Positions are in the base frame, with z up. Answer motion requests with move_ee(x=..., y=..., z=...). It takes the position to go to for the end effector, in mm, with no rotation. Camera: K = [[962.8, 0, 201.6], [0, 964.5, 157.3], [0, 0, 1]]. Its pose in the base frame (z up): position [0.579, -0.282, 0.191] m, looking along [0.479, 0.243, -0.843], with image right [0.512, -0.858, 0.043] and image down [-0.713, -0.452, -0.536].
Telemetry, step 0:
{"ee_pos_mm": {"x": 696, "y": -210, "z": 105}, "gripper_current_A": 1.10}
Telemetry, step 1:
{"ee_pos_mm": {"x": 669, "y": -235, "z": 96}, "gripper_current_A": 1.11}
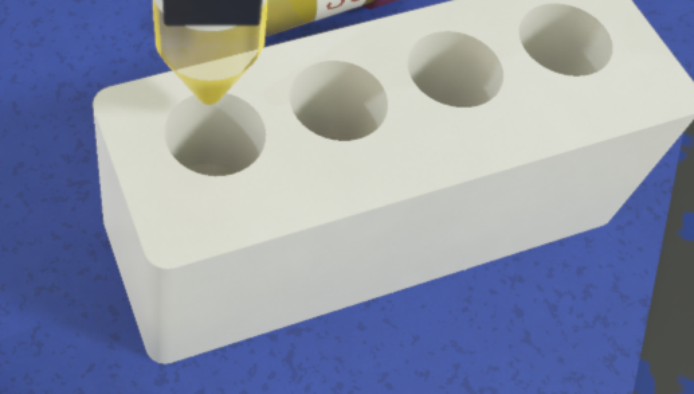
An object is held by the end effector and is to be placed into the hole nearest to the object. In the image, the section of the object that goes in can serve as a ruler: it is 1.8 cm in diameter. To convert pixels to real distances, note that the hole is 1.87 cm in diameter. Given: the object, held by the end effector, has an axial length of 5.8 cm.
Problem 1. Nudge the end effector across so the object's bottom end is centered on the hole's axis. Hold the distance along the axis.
move_ee(x=667, y=-238, z=96)
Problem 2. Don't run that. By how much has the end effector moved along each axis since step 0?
{"x": -27, "y": -25, "z": -9}
